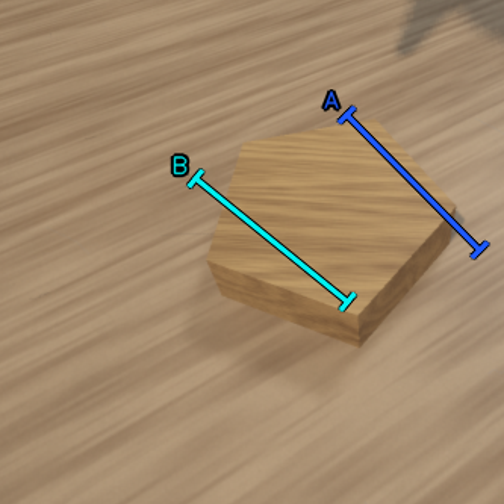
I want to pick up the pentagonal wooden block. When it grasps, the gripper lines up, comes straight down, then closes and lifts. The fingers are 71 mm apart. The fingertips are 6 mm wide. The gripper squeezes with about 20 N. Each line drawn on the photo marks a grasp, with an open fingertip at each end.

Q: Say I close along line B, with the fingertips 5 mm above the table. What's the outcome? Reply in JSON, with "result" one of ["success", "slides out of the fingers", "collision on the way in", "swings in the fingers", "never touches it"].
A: {"result": "collision on the way in"}
